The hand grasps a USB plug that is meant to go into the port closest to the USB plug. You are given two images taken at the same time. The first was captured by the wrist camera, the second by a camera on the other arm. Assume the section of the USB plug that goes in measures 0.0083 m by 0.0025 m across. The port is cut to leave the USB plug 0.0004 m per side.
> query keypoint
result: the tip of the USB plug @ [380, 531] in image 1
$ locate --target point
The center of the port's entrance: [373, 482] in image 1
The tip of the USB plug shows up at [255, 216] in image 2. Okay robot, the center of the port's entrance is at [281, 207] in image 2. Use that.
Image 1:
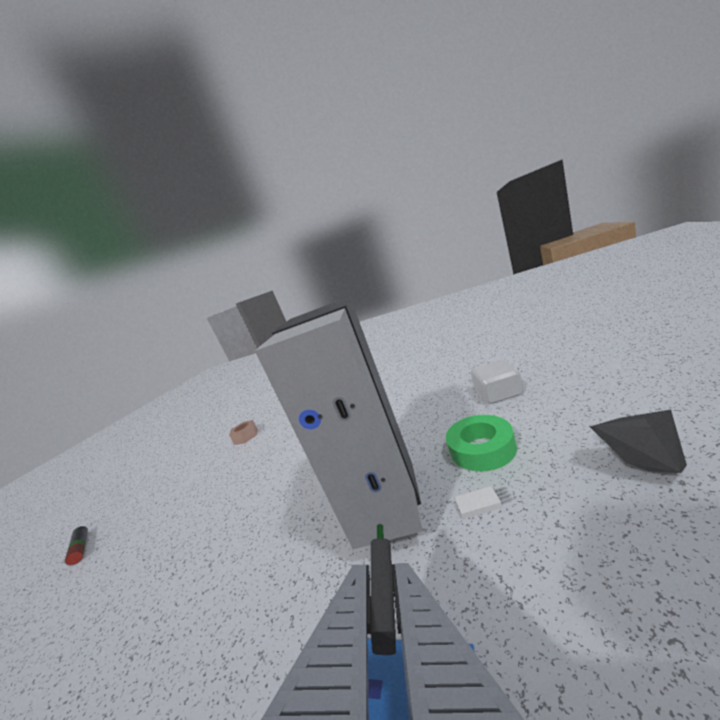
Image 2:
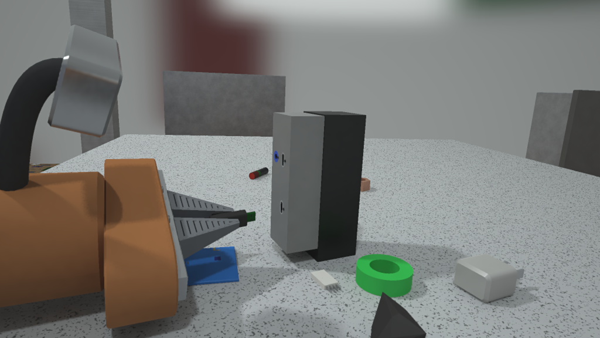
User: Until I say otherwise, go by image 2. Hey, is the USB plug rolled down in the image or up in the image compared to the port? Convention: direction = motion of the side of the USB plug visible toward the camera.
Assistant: down
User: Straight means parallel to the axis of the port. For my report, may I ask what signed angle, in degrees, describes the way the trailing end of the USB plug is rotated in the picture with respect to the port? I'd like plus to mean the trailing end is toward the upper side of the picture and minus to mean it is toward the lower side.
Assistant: -4°
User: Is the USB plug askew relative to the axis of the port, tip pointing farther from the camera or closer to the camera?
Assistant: closer
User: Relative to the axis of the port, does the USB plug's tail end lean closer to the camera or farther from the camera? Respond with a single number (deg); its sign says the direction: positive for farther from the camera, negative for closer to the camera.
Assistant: 4
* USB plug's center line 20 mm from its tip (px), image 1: [382, 591]
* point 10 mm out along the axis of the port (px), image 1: [373, 499]
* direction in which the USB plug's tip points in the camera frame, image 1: [0.03, -0.40, 0.91]
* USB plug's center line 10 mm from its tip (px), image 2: [242, 218]
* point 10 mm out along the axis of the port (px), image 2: [269, 208]
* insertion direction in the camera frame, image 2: [0.90, -0.06, 0.43]
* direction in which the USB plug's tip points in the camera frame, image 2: [0.92, -0.13, 0.37]
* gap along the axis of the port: 21.4 mm
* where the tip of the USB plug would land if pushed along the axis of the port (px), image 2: [281, 212]
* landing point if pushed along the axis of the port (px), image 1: [377, 489]
